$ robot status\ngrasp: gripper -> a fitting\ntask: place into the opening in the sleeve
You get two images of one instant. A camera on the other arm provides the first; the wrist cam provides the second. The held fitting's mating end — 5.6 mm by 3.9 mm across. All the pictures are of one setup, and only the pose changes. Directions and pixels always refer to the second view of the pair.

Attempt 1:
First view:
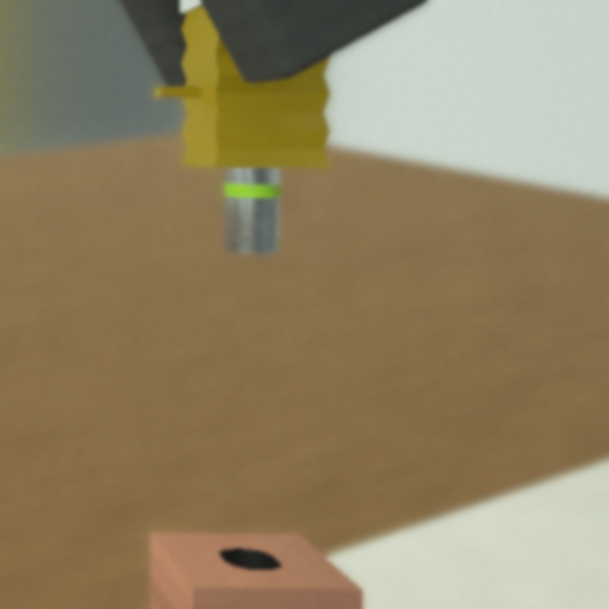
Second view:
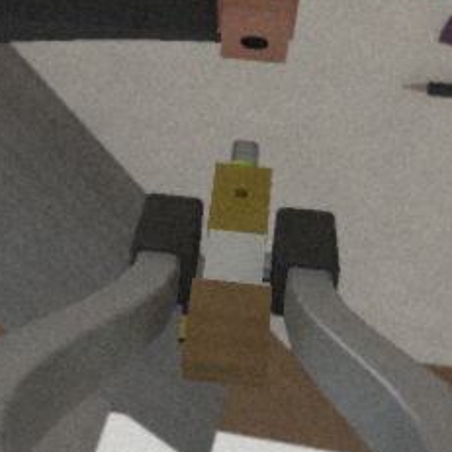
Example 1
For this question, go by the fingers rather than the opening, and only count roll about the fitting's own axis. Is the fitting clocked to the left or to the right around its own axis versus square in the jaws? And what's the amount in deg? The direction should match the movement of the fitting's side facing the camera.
0.0°
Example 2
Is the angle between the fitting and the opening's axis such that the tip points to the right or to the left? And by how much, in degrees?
Right, 0.4°
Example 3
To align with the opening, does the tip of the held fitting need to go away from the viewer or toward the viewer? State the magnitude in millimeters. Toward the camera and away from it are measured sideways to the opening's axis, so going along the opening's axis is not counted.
0.0 mm
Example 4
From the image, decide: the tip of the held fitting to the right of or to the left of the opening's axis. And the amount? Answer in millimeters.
Right, 0.3 mm
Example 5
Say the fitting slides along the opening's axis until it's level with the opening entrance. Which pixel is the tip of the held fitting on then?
(255, 43)
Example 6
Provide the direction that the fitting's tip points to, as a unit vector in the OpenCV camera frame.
[0.09, -0.77, 0.63]
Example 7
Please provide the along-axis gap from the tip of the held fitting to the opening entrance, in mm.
26.6 mm

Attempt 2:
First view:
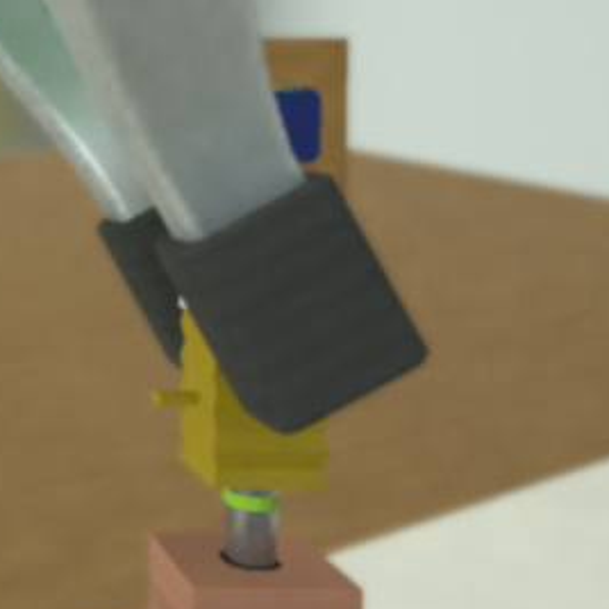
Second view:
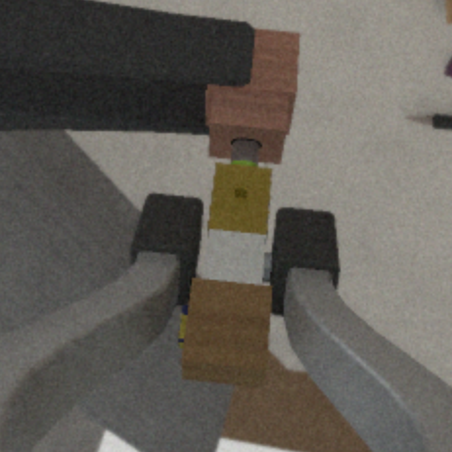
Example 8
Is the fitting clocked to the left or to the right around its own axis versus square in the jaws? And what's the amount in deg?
0.0°
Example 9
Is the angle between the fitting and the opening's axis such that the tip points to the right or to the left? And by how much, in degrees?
0.0°
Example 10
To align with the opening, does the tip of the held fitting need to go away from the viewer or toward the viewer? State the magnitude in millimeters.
0.0 mm
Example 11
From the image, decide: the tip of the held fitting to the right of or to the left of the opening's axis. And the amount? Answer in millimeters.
0.0 mm
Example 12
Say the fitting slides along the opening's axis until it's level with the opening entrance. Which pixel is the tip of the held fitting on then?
(246, 144)
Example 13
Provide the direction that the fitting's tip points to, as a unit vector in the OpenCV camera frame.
[0.09, -0.77, 0.63]
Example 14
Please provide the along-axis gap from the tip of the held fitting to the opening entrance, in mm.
0.2 mm

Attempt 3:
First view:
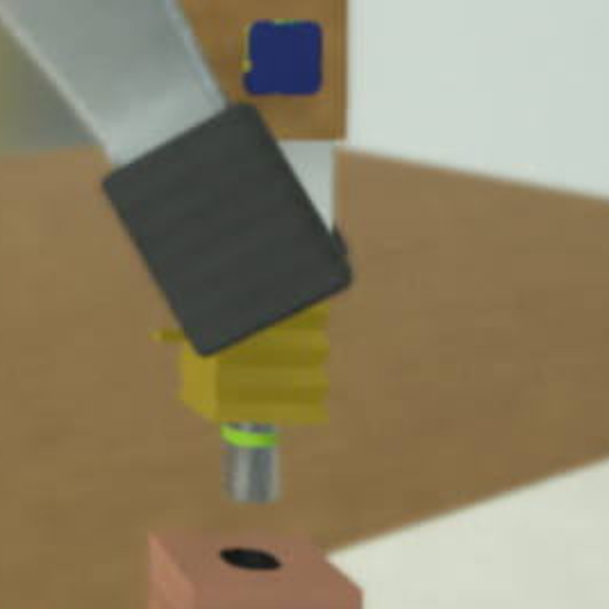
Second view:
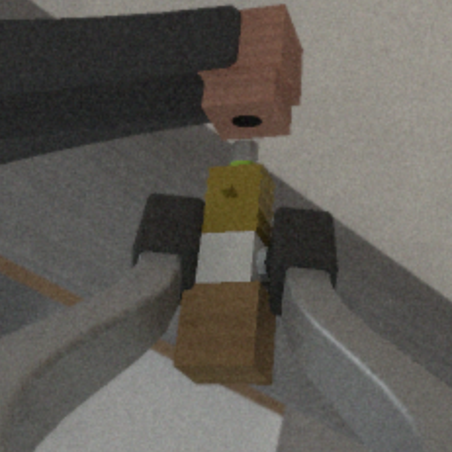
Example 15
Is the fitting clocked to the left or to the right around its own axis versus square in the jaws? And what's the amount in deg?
Left, 20.5°
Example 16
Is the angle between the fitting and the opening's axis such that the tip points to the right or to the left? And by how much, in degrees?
0.0°
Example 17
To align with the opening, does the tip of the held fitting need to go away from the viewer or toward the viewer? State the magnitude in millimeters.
Away, 0.1 mm
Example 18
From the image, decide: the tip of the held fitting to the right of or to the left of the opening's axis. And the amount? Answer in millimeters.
Right, 0.2 mm
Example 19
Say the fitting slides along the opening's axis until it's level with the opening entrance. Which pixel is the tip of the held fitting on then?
(247, 121)
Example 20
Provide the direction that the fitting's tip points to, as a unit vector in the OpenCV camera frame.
[0.09, -0.78, 0.62]
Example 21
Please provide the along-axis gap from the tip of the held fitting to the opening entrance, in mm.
5.5 mm
